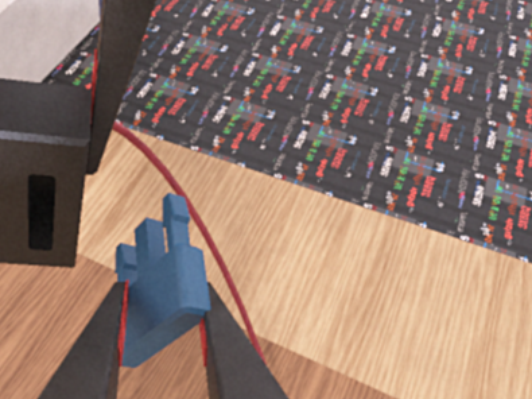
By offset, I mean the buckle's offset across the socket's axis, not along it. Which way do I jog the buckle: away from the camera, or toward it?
toward
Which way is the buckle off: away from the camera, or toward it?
away
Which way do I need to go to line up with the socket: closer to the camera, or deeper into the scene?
Closer to the camera.
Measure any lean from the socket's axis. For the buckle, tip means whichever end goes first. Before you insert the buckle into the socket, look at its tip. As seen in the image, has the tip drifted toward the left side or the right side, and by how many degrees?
The left side, 3 degrees
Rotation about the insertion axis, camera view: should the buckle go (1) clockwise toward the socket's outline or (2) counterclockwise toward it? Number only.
2
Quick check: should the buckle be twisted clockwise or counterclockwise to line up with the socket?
counterclockwise
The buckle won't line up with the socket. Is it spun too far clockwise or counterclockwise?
It's spun 21° too far clockwise.
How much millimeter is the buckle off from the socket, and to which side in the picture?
27.8 mm to the right
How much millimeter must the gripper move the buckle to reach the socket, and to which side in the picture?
27.8 mm to the left
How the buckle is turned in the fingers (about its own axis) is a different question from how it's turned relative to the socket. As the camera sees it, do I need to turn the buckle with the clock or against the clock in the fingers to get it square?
against
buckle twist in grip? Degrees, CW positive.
+31°
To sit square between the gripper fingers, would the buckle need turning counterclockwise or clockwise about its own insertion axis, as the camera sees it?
Counterclockwise
